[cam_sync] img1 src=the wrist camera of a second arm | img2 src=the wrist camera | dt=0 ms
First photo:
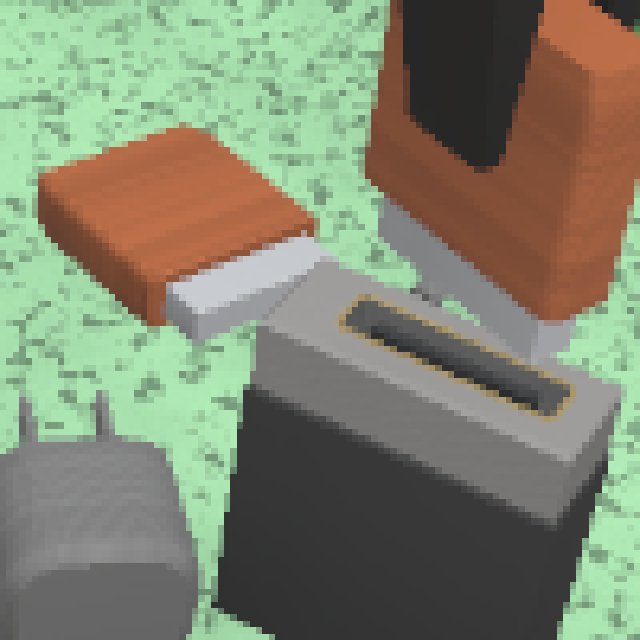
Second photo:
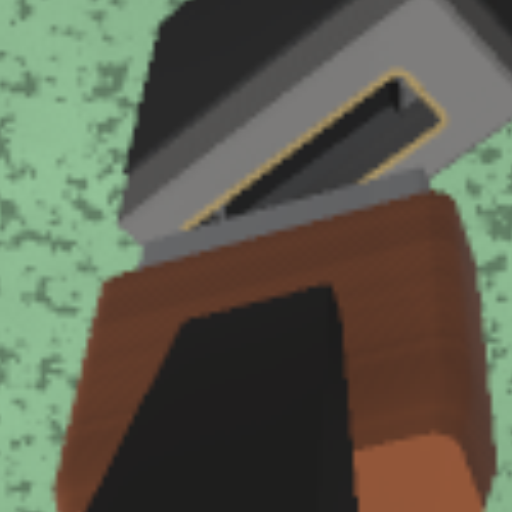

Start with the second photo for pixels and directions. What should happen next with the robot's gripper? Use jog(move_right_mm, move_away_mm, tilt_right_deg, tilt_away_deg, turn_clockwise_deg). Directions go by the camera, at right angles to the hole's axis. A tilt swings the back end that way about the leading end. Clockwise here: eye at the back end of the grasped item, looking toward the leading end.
jog(2.1, 1.0, 1, 1, -22)
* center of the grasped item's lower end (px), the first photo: (470, 291)
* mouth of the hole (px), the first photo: (455, 356)
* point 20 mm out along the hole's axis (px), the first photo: (479, 246)
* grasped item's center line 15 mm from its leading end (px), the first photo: (488, 205)
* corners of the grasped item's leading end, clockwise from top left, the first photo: (373, 235), (413, 220), (570, 349), (531, 366)
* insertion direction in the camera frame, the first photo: [-0.08, 0.72, 0.69]
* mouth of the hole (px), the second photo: (310, 177)
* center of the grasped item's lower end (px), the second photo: (290, 231)
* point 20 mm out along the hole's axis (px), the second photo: (306, 270)
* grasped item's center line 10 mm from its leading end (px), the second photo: (286, 280)
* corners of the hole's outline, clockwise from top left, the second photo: (184, 232), (398, 72), (443, 120), (230, 275)
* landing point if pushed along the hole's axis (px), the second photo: (294, 169)
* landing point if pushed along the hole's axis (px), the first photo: (454, 365)
